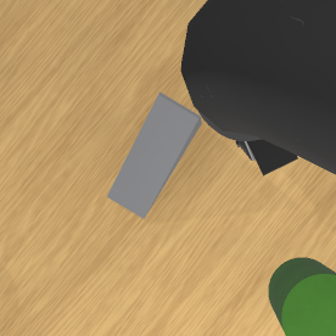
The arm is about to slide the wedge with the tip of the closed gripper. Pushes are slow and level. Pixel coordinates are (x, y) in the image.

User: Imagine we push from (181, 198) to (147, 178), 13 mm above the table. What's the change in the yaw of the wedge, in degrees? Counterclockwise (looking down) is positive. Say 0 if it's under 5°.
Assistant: -27
